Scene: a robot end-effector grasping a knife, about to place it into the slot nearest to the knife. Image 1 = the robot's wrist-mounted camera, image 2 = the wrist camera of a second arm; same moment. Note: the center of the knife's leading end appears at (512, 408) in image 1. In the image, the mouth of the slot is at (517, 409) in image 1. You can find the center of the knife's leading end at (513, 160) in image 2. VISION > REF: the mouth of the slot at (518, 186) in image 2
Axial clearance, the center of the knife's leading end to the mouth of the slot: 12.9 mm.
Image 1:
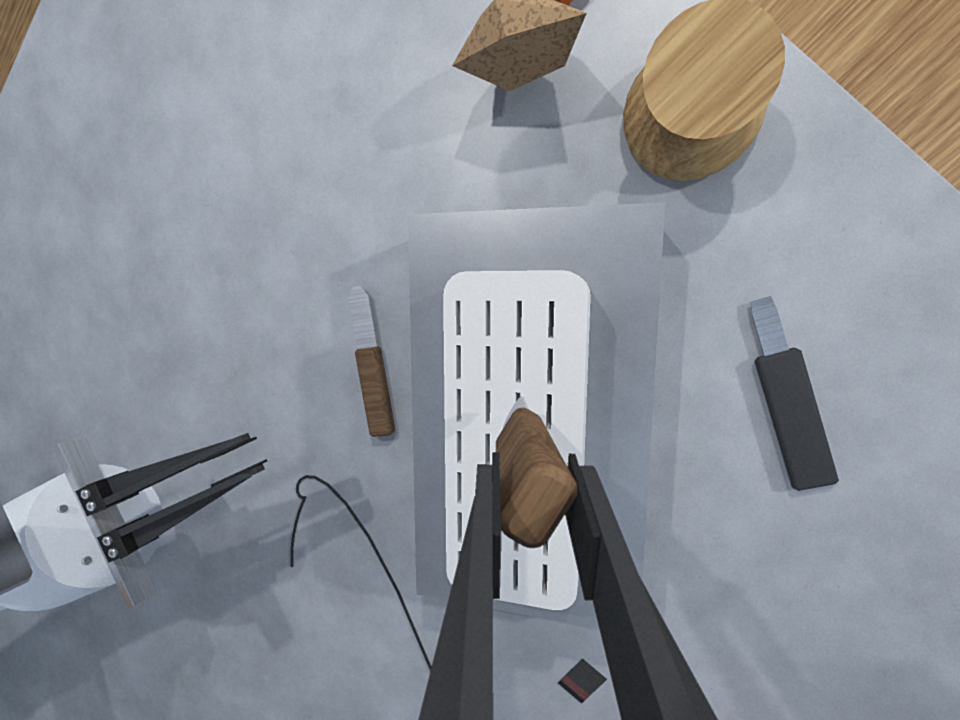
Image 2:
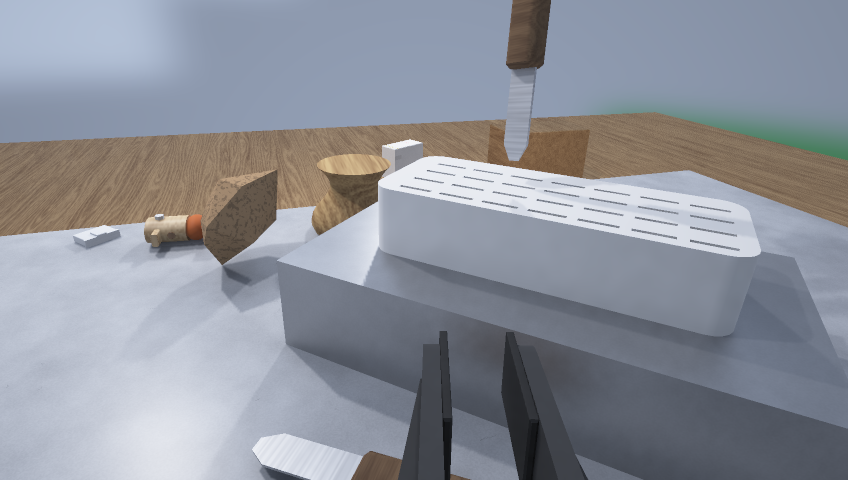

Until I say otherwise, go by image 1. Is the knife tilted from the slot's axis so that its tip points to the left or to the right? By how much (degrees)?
left, 14°
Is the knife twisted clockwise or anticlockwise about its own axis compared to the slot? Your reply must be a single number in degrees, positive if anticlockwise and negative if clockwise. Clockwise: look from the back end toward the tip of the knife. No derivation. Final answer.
-30
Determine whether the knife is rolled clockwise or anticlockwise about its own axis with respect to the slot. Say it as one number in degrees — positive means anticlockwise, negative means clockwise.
-30
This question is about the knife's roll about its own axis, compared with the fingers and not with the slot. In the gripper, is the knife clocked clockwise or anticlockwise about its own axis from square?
clockwise
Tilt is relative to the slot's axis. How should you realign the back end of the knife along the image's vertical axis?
Tilt it down
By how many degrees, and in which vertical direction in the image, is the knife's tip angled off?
3° down
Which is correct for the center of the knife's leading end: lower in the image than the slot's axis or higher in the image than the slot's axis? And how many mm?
higher, 4 mm
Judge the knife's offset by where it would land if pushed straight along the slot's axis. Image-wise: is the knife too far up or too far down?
Too far up
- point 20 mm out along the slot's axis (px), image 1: (509, 420)
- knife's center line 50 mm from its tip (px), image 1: (519, 436)
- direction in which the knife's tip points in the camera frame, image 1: [0.01, -0.09, 1.00]
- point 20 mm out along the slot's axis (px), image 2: (522, 147)
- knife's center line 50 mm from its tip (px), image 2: (525, 57)
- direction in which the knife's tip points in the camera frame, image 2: [-0.08, 0.98, 0.17]
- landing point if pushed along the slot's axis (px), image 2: (511, 185)
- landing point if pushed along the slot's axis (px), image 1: (517, 402)
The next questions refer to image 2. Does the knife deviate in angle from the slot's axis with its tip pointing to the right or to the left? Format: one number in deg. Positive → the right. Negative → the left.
0
